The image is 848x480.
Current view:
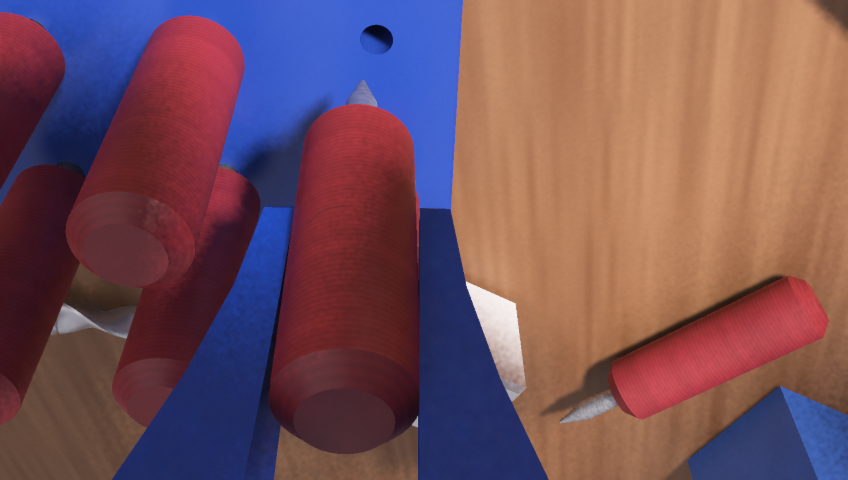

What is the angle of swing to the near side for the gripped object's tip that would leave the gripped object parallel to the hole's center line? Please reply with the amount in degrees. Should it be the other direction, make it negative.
1
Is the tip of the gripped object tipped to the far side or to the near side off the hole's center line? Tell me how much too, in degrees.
1° to the far side
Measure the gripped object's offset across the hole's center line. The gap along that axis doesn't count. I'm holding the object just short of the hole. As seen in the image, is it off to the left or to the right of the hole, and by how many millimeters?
To the left, 1.3 mm
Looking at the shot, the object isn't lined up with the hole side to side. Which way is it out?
Left
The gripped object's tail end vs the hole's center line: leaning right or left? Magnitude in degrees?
1° right
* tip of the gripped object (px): (362, 81)
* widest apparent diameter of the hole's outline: 33 px
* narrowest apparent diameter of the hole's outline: 30 px
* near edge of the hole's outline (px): (377, 24)
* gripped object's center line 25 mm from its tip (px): (355, 213)
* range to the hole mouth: 11.7 cm
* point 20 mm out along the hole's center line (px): (371, 128)
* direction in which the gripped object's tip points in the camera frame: [-0.03, -0.63, 0.77]
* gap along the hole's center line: 10.3 mm
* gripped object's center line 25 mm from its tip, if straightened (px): (352, 216)
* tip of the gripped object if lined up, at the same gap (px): (374, 82)
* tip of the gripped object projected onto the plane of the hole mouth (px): (365, 39)
